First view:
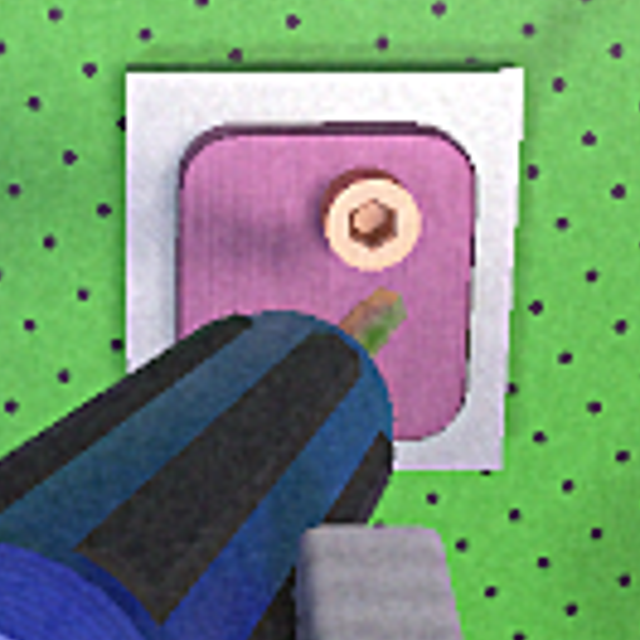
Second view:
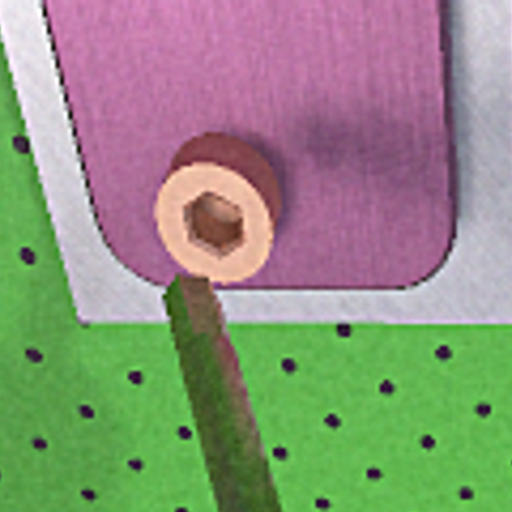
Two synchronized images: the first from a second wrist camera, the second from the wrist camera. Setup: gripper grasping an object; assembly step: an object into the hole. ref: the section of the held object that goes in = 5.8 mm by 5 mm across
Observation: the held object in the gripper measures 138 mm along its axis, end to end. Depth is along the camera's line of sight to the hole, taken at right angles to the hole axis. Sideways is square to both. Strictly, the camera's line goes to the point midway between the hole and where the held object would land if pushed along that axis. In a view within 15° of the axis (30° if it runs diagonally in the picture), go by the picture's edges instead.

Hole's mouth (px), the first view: [373, 224]
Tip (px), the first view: [385, 308]
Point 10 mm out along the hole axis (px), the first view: [384, 244]
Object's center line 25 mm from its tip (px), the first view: [353, 342]
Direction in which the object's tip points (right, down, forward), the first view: [0.29, -0.09, 0.95]
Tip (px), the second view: [190, 295]
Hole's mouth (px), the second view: [214, 225]
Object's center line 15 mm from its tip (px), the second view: [217, 392]
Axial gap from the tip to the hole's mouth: 24.4 mm
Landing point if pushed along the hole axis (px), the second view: [226, 185]
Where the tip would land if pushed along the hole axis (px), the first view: [357, 254]

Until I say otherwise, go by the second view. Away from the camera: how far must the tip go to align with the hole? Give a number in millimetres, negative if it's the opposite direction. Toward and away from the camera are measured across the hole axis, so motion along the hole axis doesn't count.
4.8

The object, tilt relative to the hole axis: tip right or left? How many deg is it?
20° left

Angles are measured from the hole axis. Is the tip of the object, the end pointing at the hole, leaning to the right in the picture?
No

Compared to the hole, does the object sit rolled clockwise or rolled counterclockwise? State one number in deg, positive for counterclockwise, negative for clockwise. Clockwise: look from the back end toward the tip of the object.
15

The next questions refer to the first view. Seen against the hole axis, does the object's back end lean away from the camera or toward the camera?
Toward

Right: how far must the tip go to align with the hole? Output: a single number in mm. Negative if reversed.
4.0

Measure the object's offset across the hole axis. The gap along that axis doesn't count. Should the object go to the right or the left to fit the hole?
It should go to the right.
